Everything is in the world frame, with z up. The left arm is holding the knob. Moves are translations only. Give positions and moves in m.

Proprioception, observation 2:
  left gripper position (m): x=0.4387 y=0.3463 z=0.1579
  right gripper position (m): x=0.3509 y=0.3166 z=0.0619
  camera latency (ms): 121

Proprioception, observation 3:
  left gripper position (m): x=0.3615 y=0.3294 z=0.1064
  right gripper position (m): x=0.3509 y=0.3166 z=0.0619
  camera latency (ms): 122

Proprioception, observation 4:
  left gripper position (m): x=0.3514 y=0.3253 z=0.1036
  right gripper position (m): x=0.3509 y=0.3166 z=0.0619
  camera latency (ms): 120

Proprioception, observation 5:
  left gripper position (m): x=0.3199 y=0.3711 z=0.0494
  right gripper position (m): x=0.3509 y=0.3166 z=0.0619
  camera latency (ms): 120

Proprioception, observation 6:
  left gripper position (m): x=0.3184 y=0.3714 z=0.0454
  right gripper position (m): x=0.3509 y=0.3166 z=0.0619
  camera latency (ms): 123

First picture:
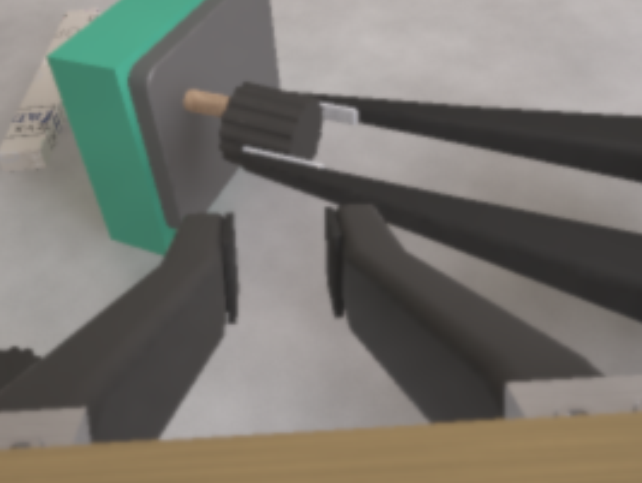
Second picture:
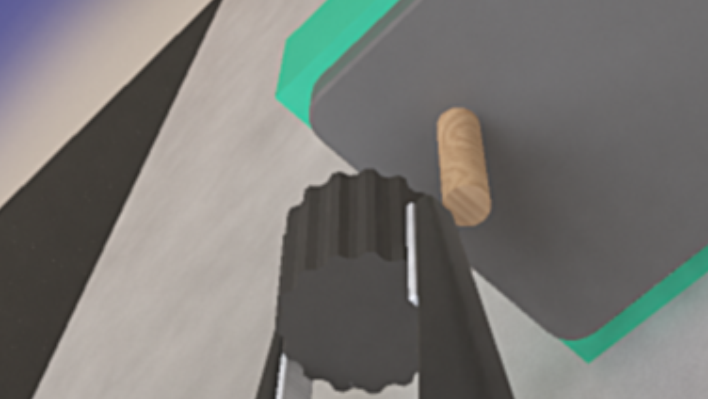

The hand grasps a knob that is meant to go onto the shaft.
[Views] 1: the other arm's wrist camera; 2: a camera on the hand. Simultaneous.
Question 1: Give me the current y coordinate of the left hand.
0.3714 m

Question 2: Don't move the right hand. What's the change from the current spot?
x=0.0000 y=0.0000 z=0.0000
